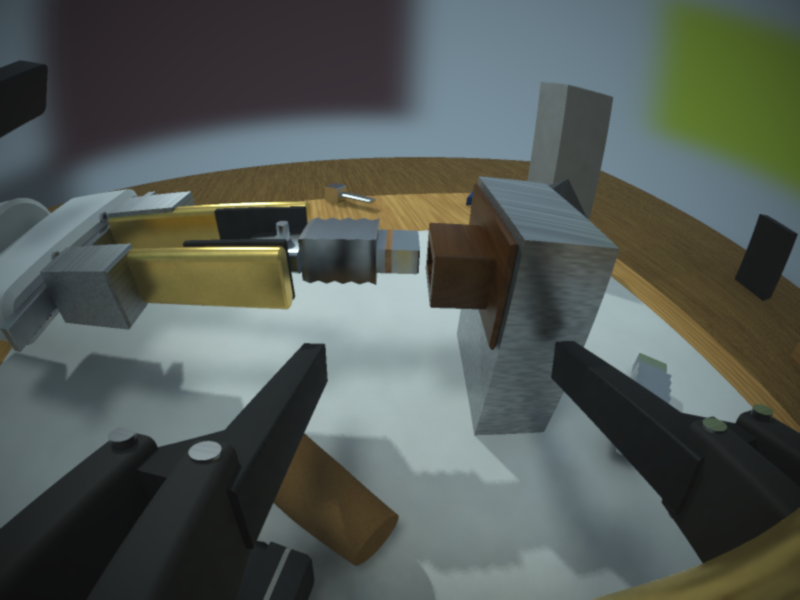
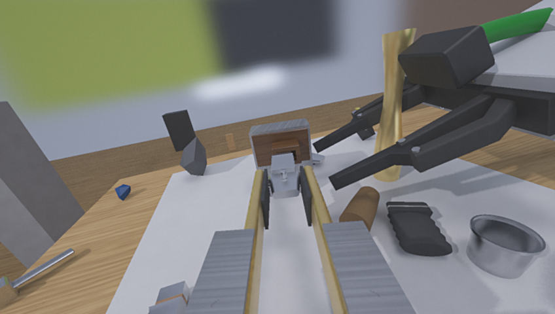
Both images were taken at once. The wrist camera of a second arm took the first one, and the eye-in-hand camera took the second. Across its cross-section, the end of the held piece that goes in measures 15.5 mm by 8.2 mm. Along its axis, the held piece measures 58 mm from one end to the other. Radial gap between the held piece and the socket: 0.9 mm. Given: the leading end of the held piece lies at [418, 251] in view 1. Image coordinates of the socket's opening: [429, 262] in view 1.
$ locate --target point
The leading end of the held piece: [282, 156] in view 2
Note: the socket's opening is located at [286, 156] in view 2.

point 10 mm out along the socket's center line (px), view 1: [398, 261]
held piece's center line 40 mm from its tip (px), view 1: [297, 249]
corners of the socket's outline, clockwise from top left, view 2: [276, 152], [295, 150], [296, 160], [278, 162]
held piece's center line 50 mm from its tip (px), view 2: [285, 187]
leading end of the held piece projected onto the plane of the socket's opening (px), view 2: [282, 154]
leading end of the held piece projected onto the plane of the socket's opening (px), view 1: [429, 252]

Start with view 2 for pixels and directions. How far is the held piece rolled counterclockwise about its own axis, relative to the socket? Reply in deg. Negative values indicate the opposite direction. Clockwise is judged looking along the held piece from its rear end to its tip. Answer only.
0

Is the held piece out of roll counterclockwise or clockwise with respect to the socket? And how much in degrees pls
0 degrees

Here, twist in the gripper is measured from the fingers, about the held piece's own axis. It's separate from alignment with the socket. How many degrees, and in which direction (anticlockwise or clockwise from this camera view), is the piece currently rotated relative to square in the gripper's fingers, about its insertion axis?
4°, anticlockwise

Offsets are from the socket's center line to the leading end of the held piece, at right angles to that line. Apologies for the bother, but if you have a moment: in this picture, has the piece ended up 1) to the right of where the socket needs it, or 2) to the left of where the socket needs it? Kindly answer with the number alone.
2

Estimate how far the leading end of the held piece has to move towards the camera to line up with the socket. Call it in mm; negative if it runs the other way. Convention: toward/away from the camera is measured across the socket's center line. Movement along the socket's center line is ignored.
-2.0

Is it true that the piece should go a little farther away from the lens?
Yes

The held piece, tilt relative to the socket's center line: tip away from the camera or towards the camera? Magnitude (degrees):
0 degrees

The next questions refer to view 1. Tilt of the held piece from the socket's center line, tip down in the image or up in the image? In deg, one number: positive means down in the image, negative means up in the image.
0
